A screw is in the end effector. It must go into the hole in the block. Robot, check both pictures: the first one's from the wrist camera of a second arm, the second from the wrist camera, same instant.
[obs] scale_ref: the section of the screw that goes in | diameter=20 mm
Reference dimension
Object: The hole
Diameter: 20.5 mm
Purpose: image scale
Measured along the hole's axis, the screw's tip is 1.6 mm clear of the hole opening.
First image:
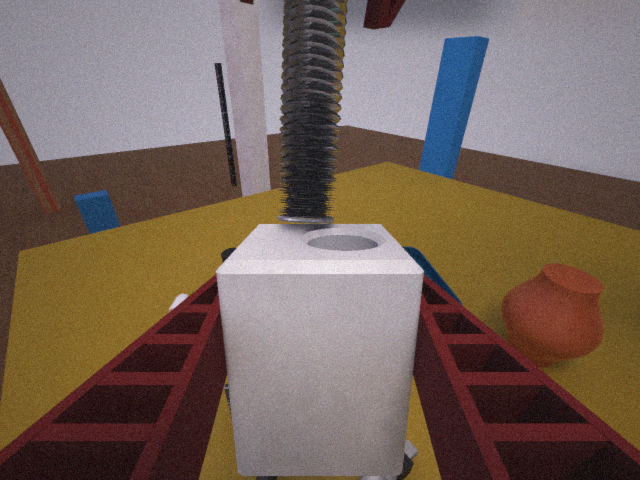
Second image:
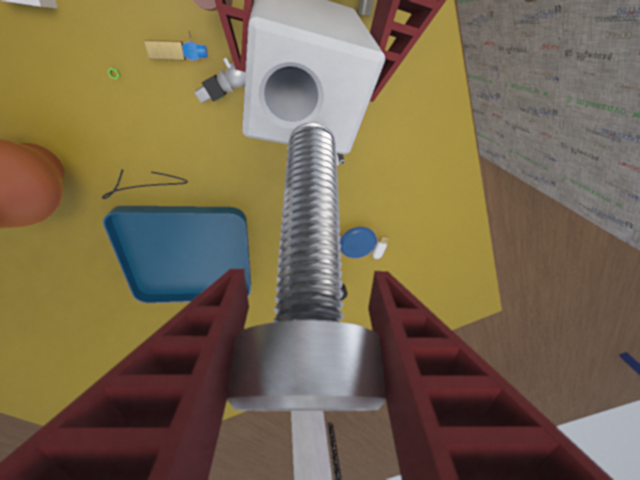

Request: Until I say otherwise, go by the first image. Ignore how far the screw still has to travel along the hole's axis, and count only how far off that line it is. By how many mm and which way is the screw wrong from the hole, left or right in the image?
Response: 11.5 mm left

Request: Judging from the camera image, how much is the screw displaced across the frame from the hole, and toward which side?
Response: 11.5 mm toward the left

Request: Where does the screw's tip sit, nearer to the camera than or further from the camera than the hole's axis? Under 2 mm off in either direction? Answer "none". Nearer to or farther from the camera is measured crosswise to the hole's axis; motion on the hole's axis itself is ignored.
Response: further

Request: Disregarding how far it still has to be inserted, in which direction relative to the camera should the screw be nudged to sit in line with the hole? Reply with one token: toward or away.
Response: toward

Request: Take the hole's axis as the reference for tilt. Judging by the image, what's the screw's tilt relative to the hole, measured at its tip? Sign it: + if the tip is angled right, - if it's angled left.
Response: -2.9°

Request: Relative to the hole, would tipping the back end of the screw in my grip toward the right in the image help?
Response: No

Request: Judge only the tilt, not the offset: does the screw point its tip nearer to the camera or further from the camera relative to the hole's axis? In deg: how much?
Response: 8.9 degrees nearer

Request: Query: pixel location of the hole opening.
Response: (342, 237)

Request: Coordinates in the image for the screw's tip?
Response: (305, 221)

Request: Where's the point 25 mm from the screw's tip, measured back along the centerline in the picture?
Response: (309, 144)

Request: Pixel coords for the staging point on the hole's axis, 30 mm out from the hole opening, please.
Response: (345, 126)

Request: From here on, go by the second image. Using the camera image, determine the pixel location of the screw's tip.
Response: (312, 141)

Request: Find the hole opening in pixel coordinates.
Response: (291, 98)

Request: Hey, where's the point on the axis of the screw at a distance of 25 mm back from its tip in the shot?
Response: (311, 186)

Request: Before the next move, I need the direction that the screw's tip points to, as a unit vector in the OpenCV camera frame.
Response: [0.00, -0.85, 0.53]

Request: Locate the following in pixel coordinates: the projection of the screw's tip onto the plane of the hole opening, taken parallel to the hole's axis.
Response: (311, 139)

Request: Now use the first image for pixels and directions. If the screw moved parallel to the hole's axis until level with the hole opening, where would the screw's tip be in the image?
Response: (305, 225)
